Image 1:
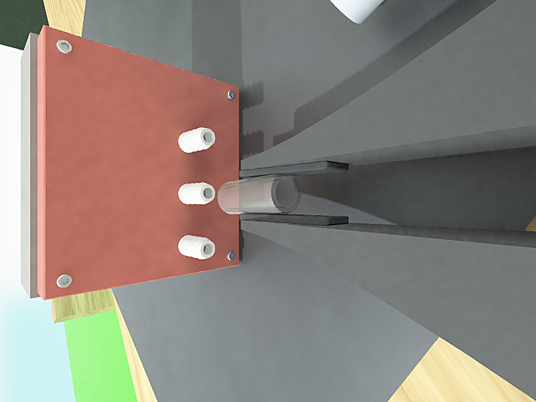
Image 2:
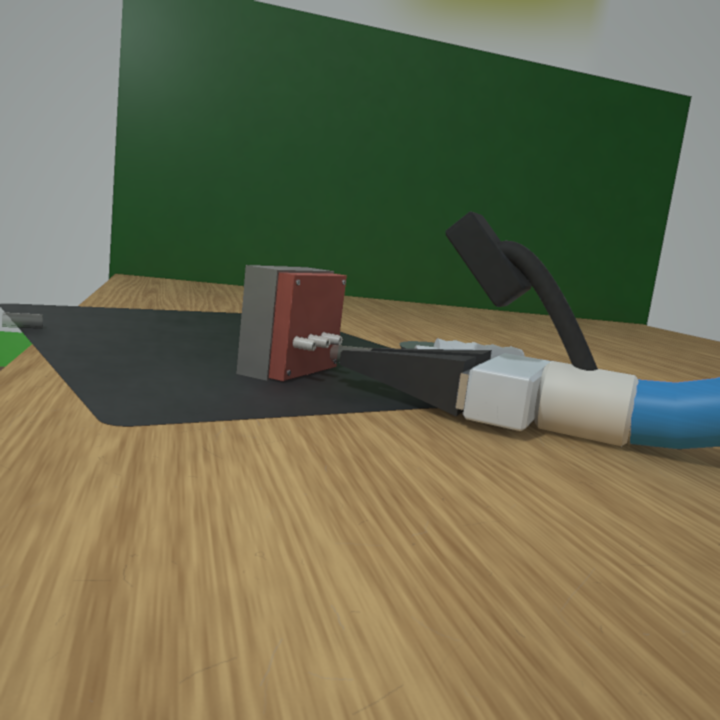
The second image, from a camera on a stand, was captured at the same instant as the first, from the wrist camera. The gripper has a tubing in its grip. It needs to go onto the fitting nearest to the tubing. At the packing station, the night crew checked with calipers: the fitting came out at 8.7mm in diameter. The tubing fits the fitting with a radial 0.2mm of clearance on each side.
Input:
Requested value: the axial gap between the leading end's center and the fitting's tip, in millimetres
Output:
6.4 mm
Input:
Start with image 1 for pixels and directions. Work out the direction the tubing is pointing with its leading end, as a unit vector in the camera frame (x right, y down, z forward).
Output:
[-0.63, 0.04, 0.78]
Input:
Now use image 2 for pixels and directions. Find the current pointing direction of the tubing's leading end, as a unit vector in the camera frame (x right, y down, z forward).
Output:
[-0.93, -0.10, 0.37]
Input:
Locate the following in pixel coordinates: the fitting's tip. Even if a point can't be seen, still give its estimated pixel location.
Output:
(327, 343)
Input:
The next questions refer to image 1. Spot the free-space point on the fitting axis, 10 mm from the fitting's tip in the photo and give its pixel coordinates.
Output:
(222, 192)
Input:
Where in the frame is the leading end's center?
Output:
(231, 197)
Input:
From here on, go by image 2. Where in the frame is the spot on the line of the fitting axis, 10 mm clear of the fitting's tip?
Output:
(339, 345)
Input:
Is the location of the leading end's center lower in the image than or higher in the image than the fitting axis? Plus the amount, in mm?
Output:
Lower, 6.8 mm
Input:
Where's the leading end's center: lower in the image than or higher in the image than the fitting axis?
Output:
Lower
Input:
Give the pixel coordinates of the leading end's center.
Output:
(333, 353)
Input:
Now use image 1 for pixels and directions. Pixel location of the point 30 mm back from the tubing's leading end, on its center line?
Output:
(282, 193)
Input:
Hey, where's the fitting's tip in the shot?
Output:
(207, 193)
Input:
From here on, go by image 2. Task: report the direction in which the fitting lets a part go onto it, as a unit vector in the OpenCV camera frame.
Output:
[-0.90, -0.18, 0.39]
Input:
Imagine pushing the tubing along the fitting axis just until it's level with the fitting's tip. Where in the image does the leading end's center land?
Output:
(325, 351)
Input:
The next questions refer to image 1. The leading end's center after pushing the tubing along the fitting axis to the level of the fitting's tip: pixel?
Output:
(221, 198)
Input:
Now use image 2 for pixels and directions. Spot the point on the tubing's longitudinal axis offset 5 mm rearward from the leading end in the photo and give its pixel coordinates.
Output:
(339, 353)
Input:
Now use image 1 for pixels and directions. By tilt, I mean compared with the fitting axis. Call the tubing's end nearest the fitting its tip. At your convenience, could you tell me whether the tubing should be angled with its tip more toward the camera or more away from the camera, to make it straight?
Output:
Toward
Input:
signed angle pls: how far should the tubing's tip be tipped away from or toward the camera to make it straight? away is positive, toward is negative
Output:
-4°
